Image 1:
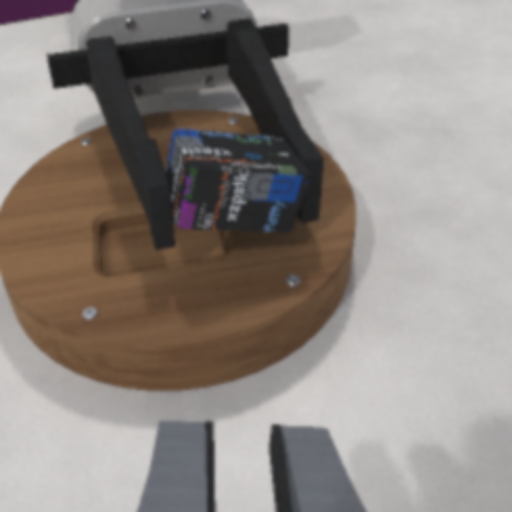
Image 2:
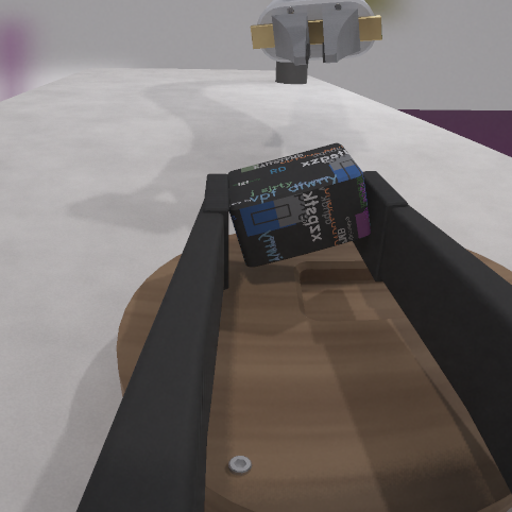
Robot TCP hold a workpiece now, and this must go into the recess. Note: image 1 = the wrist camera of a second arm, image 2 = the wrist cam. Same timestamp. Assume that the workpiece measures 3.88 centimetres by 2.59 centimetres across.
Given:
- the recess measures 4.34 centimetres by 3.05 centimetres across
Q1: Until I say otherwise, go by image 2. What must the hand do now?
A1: Swing the workpiece's top 14 deg to the right and 11 deg further from the camera, pivoting on its bottom. Roll it 4 deg clockwise, as seen from its top. Move the workpiece 23.8 mm to the right and 4.8 mm nearer to the camera. Then push it straight in.
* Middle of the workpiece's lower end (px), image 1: [226, 209]
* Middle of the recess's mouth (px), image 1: [160, 234]
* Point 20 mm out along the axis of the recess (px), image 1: [154, 188]
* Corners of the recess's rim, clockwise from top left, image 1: [97, 216], [214, 198], [230, 253], [99, 274]
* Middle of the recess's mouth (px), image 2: [369, 287]
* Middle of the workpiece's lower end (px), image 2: [303, 231]
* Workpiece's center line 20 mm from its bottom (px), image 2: [290, 177]
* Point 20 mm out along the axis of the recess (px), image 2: [379, 231]
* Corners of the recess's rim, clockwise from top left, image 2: [298, 263], [416, 261], [448, 309], [307, 317]
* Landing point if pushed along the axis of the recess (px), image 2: [298, 271]
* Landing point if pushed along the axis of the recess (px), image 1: [228, 244]
